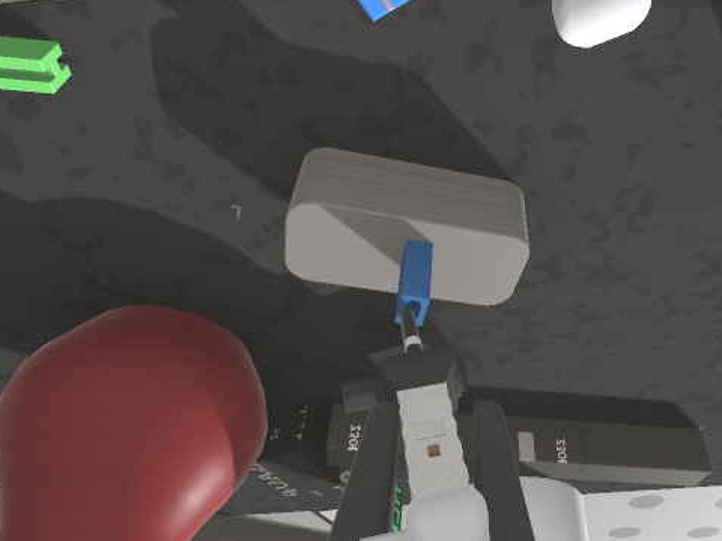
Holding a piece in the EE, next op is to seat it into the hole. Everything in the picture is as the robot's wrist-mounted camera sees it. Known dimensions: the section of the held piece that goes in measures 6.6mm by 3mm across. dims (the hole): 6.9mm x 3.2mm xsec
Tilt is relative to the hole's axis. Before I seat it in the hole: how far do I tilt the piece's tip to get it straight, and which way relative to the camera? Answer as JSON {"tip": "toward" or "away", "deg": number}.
{"tip": "toward", "deg": 18}
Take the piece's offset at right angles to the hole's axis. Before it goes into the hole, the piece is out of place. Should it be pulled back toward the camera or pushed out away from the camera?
Pulled back
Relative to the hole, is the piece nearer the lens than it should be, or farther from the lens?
Farther
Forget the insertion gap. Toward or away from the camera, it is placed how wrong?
Too far away from the camera
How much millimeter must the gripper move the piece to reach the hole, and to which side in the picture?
1 mm to the right
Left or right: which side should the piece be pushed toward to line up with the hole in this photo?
right
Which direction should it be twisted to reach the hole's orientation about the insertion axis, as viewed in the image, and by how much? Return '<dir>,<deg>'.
clockwise,15
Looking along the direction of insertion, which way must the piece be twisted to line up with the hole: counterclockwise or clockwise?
clockwise
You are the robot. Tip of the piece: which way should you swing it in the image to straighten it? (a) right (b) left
a
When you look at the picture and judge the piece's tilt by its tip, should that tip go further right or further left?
The tip should go further right.
